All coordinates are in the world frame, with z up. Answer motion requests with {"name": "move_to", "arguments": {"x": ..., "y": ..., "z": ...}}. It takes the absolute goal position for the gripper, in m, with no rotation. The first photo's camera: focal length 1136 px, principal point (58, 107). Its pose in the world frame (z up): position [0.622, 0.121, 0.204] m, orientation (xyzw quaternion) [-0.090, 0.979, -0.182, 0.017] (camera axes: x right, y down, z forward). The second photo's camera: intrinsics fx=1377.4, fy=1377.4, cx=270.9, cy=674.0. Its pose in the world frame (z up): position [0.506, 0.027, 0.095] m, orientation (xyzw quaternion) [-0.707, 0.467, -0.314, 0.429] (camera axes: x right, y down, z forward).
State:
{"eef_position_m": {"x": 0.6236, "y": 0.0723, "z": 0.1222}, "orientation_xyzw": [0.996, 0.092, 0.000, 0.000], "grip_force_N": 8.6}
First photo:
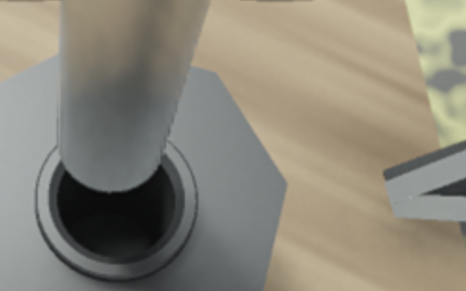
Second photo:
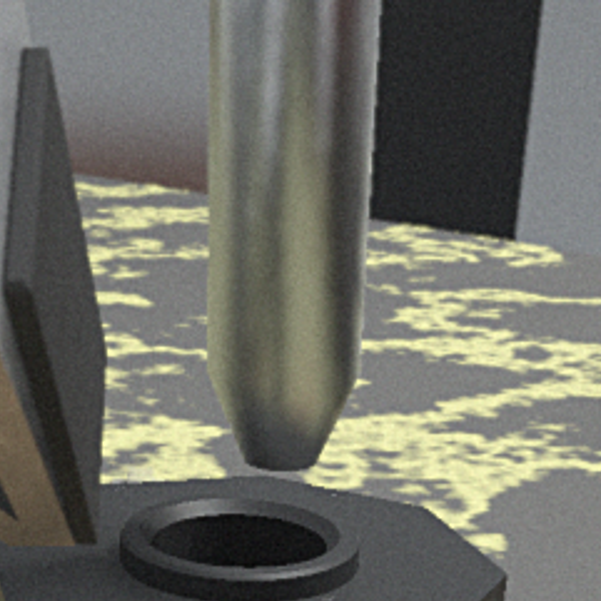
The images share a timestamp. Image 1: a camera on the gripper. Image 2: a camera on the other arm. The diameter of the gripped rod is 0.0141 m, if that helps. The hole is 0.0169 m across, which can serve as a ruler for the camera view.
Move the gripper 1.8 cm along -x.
{"name": "move_to", "arguments": {"x": 0.6056, "y": 0.0723, "z": 0.1222}}
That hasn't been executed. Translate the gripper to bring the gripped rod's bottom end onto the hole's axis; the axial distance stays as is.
{"name": "move_to", "arguments": {"x": 0.6215, "y": 0.0753, "z": 0.1222}}
